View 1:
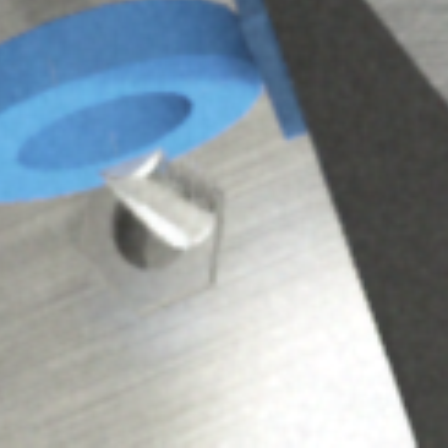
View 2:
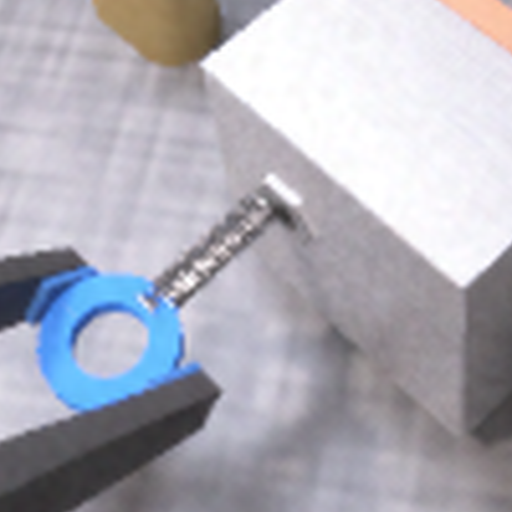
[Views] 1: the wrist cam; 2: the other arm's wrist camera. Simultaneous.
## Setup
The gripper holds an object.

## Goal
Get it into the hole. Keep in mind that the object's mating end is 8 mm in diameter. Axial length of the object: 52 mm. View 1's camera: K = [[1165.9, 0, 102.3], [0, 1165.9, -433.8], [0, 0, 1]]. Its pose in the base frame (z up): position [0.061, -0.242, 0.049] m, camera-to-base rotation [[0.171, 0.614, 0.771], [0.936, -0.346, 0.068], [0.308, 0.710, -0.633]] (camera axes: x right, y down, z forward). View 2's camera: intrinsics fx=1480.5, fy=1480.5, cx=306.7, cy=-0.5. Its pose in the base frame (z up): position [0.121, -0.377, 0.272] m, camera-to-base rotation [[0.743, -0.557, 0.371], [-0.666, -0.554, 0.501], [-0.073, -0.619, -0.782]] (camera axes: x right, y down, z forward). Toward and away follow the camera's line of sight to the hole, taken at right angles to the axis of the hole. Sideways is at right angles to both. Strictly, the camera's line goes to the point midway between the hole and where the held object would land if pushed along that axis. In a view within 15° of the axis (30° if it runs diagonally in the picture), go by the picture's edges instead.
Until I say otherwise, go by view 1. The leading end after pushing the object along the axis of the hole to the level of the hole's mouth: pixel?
[183, 208]

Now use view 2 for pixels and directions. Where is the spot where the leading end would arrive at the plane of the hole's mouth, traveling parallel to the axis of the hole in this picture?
[268, 202]

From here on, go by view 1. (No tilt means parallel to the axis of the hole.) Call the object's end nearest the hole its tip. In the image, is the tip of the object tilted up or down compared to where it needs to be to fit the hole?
down

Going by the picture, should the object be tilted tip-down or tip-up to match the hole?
tip-up

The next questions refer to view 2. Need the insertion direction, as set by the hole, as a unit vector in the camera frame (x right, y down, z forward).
[0.72, -0.58, 0.39]

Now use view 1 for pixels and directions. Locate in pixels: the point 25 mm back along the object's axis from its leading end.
[133, 146]

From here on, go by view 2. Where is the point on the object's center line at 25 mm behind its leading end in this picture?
[166, 293]

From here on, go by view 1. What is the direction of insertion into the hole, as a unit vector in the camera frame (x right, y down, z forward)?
[0.20, 0.60, 0.77]

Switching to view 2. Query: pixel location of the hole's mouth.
[281, 213]

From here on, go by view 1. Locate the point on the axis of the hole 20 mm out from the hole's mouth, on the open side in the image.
[114, 188]

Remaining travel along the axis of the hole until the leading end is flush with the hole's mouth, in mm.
1.6 mm

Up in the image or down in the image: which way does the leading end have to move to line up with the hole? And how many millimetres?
1.3 mm down

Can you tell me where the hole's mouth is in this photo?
[150, 224]

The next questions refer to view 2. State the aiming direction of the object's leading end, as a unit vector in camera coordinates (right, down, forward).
[0.71, -0.60, 0.36]

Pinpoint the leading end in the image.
[262, 207]

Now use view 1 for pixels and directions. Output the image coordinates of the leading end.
[181, 206]

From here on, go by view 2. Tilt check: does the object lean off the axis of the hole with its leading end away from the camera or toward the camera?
Toward
